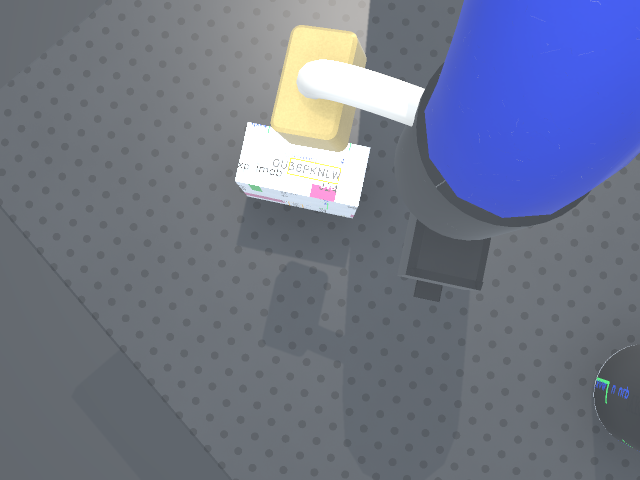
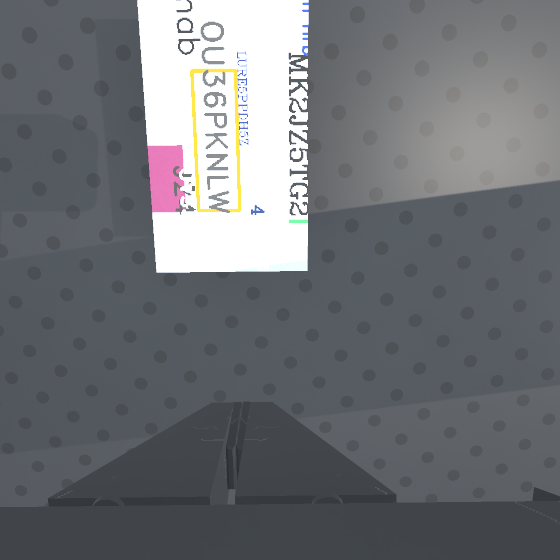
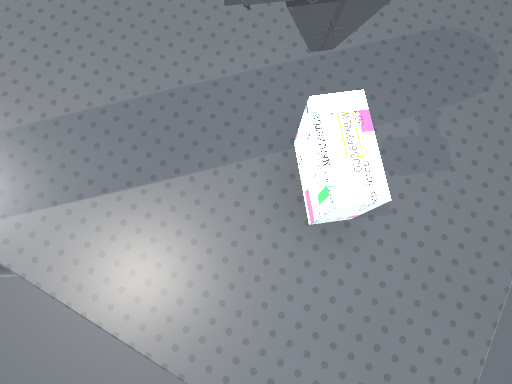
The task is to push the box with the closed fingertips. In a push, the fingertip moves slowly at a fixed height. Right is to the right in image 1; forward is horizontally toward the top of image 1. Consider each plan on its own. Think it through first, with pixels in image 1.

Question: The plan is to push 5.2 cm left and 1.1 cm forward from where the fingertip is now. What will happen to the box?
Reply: Center of mass: (304, 173)
Path: (434, 192) to (343, 173)
Looking along the push, its line passes 0.1 cm right of the center of mass.
That leaves almost no lever to turn it.
Answer: It slides along with almost no turn.

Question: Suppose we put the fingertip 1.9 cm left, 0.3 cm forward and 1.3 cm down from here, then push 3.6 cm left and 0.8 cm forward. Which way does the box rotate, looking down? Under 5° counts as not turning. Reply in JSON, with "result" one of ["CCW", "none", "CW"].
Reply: Center of mass: (304, 173)
Path: (399, 190) to (337, 177)
The line of the push goes through the center of mass.
That leaves almost no lever to turn it.
Answer: {"result": "none"}
